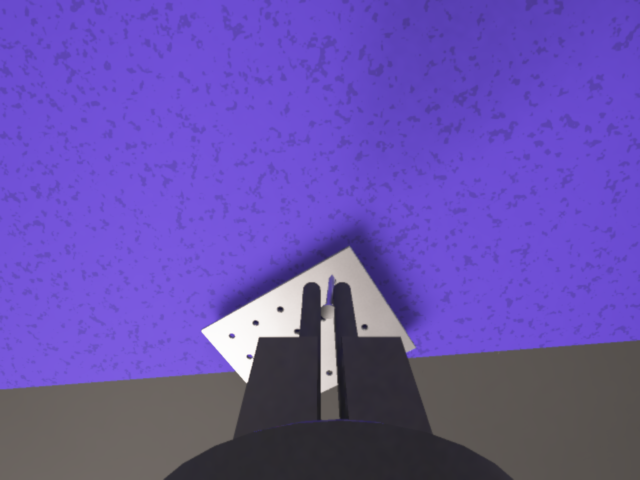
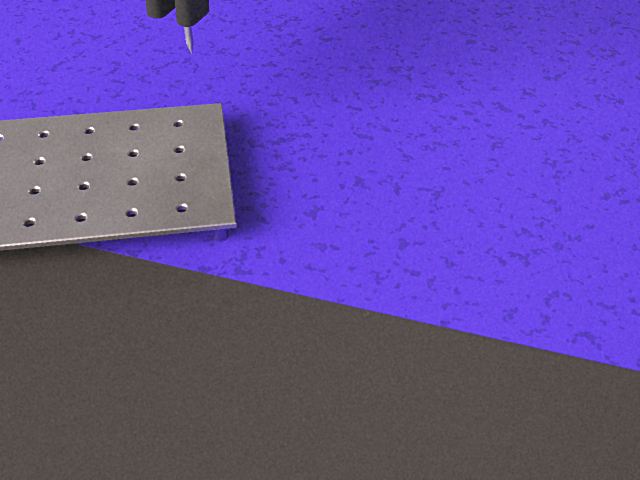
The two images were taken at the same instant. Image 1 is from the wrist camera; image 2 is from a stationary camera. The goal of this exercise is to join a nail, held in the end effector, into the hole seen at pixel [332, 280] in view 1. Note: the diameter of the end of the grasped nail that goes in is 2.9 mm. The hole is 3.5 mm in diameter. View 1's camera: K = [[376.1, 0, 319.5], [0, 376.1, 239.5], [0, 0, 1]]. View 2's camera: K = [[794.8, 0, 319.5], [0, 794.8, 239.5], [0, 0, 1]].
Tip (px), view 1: x=332, y=274
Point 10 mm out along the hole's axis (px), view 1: x=332, y=290
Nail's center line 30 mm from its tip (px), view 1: x=328, y=310
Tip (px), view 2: x=191, y=53
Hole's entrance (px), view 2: x=177, y=123
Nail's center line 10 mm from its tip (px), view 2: x=187, y=29
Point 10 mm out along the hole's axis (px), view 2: x=175, y=101
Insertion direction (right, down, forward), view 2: [-0.01, 0.73, 0.68]
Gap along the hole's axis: 22.7 mm
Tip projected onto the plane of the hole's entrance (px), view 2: x=197, y=103
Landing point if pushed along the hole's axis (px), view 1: x=332, y=254

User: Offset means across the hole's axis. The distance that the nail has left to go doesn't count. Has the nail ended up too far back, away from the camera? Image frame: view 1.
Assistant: No

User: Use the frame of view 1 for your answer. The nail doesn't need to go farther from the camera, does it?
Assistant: Yes, it does.

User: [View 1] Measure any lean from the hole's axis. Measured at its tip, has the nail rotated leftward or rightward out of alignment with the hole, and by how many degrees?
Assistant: Rightward, 2°
